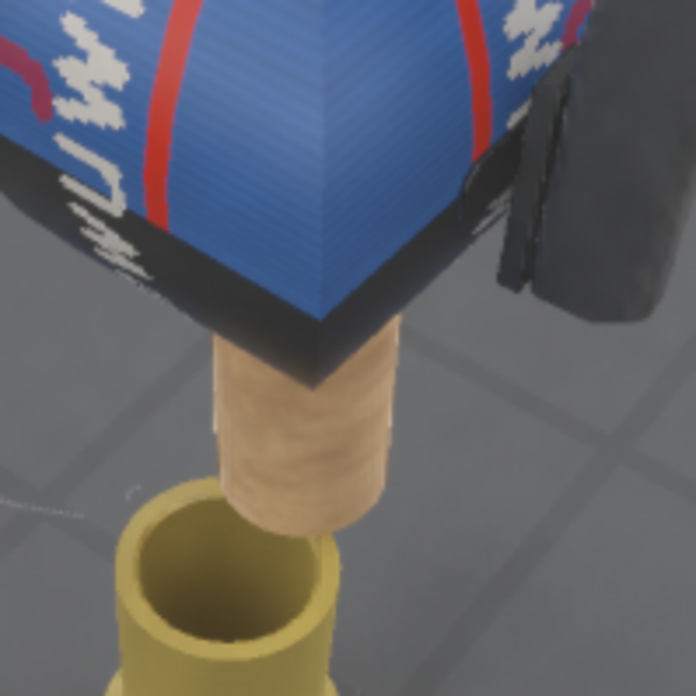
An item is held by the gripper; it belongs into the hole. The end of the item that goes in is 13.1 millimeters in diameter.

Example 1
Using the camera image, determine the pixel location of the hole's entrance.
(227, 565)
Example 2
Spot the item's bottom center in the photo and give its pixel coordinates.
(302, 473)
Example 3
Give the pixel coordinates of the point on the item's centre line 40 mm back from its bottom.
(311, 34)
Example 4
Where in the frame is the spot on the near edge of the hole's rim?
(221, 639)
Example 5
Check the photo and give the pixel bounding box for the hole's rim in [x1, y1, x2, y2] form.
[138, 494, 317, 639]
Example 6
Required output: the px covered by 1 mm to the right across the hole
13.4
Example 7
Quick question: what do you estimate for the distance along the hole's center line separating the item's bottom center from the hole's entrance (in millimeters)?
0.4 mm
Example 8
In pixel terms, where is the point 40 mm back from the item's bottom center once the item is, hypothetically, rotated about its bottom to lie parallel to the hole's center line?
(341, 38)
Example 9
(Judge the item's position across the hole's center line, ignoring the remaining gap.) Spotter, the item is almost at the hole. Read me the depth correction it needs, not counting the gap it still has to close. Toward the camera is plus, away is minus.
+8.9 mm
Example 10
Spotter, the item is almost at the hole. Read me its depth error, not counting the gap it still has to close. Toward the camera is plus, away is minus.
-8.9 mm
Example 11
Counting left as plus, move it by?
5.2 mm
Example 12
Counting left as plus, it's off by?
-5.2 mm
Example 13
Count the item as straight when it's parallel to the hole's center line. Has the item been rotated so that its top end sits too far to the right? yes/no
no
